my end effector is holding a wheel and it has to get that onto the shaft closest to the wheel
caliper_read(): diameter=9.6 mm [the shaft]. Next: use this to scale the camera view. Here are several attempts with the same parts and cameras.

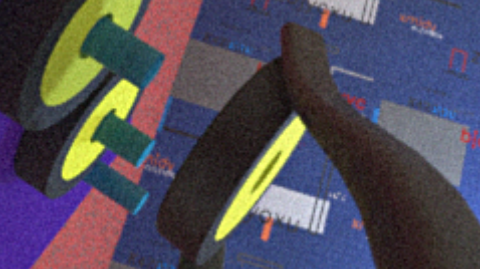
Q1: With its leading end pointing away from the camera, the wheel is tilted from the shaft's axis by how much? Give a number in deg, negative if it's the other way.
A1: 7
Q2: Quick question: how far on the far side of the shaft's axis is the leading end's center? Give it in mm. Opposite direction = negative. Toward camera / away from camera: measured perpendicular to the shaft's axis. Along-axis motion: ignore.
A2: 9.4
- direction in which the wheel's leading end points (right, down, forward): [-0.80, -0.55, 0.25]
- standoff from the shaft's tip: 21.3 mm

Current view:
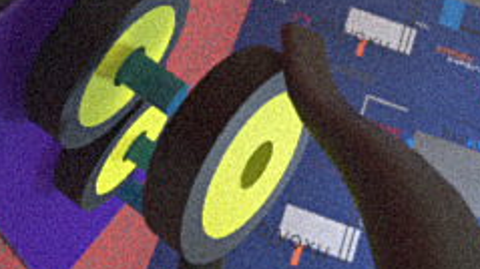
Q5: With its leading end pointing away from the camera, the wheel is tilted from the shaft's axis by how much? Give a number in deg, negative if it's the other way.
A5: 16
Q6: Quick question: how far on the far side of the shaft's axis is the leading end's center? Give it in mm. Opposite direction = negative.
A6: -7.3
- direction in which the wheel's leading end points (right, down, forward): [-0.80, -0.40, 0.45]
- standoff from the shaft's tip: 14.9 mm

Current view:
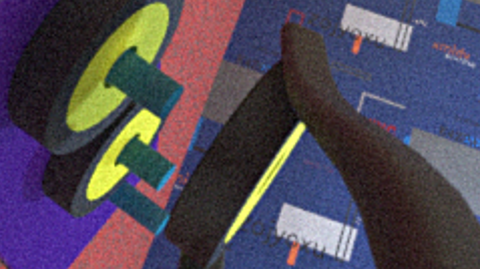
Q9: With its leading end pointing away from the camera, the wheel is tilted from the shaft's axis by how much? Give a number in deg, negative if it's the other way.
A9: 0
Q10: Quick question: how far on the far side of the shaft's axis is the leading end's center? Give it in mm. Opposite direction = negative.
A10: 0.0
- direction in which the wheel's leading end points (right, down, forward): [-0.82, -0.53, 0.19]
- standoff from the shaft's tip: 16.8 mm

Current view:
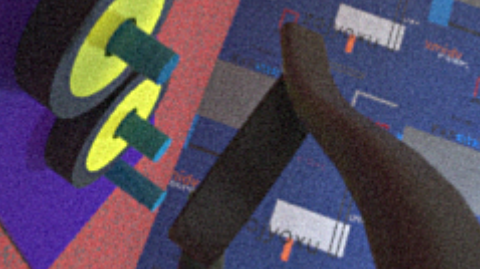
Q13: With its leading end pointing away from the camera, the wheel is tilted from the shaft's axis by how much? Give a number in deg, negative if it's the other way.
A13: -5
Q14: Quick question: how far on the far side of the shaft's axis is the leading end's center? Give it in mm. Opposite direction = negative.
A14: -8.2
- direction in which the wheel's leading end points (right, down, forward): [-0.81, -0.58, 0.11]
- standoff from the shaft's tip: 25.1 mm

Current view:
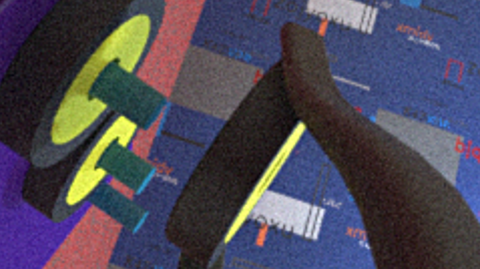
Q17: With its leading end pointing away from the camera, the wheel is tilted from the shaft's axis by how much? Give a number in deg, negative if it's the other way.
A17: 4
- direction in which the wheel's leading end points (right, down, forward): [-0.82, -0.53, 0.19]
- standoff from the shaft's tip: 18.7 mm

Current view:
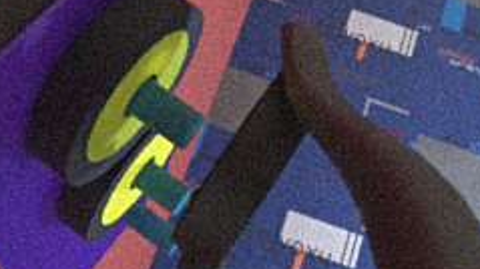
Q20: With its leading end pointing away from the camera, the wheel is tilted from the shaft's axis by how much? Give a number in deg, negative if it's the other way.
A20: -4
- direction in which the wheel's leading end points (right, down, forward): [-0.83, -0.55, 0.11]
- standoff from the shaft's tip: 9.2 mm

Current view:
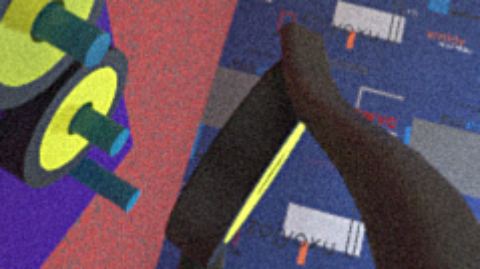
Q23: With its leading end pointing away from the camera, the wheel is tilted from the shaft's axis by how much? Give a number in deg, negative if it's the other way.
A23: -3
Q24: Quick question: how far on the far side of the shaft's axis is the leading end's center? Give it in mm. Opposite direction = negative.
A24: 2.0
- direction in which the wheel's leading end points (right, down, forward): [-0.82, -0.53, 0.19]
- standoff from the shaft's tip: 39.1 mm

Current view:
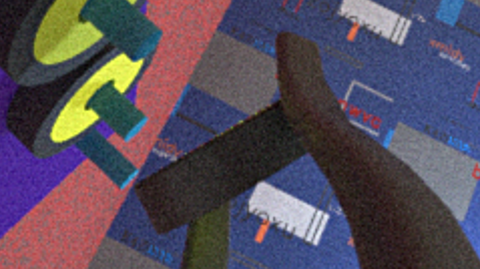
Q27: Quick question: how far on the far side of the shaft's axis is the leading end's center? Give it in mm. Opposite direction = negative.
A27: 9.5
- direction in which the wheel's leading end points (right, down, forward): [-0.50, -0.86, 0.12]
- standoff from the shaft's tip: 24.8 mm
